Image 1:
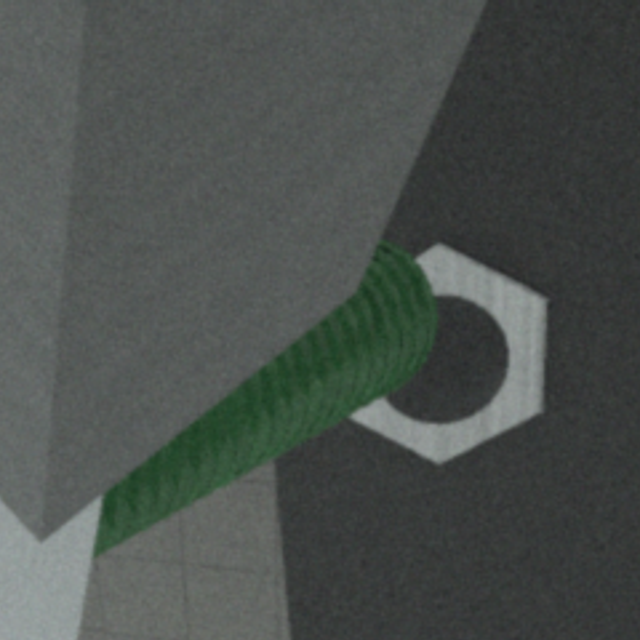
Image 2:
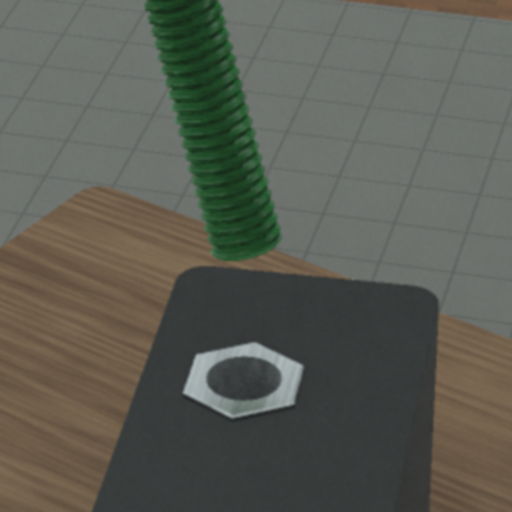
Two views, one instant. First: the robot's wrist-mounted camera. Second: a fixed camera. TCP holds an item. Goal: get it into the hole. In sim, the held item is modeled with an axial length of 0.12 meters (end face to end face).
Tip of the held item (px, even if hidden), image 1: (369, 316)
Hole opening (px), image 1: (438, 361)
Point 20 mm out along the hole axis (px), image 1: (407, 420)
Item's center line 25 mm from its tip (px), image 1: (260, 369)
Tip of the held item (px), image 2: (247, 246)
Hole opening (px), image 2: (244, 378)
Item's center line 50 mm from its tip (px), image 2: (200, 70)
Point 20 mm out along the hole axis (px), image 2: (243, 316)
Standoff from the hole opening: 29.4 mm
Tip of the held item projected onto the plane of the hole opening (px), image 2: (248, 337)
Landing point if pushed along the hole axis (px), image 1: (422, 234)
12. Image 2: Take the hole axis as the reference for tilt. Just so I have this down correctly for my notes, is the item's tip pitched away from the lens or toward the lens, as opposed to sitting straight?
Toward
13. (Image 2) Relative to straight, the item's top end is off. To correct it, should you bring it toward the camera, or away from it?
toward
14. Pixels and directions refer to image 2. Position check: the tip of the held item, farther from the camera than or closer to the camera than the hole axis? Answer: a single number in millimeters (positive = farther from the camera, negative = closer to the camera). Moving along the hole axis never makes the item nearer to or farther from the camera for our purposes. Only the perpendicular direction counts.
18.9
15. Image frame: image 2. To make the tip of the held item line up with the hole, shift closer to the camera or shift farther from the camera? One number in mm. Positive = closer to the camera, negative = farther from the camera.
18.9
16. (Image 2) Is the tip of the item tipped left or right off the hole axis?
Right
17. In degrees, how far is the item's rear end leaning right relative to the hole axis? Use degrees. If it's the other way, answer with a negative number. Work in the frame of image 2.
-13.6
